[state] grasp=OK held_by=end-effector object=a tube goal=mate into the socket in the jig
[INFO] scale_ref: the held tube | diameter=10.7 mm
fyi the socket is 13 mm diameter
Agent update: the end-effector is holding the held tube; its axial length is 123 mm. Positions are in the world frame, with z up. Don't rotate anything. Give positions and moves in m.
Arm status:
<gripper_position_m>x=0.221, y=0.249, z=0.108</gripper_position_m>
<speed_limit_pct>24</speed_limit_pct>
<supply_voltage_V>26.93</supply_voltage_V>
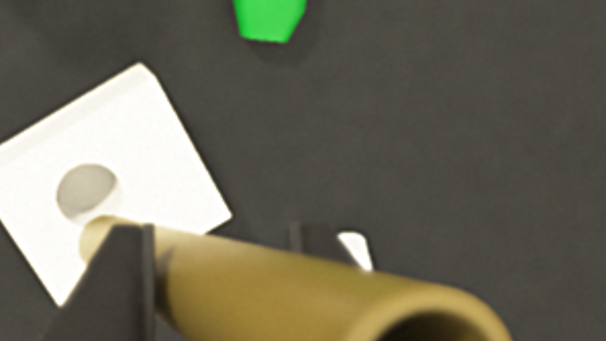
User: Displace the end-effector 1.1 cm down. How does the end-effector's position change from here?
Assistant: x=0.000, y=0.000, z=-0.011
